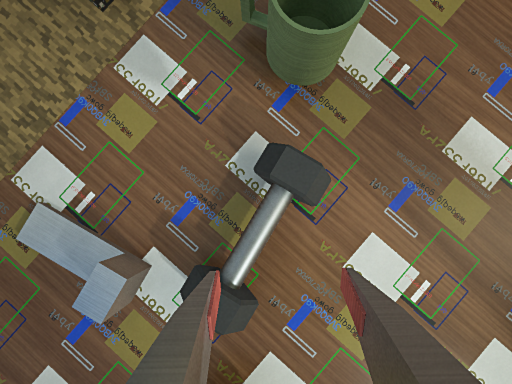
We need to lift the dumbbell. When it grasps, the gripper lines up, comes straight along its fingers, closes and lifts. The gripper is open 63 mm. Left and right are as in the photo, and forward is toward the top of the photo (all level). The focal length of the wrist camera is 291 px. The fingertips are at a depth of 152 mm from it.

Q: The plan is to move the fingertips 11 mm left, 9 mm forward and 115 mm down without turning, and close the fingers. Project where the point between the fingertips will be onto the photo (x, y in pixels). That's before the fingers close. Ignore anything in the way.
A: [258, 238]

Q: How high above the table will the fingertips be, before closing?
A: 35 mm

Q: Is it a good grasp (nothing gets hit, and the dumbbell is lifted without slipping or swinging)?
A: No
